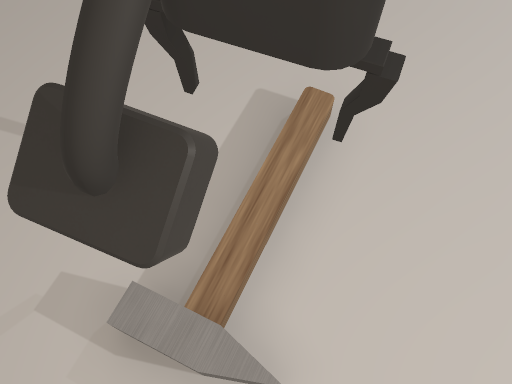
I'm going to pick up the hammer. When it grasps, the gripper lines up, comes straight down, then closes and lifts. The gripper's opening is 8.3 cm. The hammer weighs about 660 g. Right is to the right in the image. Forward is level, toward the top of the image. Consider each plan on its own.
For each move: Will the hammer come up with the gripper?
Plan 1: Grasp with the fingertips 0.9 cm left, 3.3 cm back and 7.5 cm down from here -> No.
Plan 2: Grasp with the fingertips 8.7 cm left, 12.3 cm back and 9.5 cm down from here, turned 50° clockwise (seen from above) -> No.
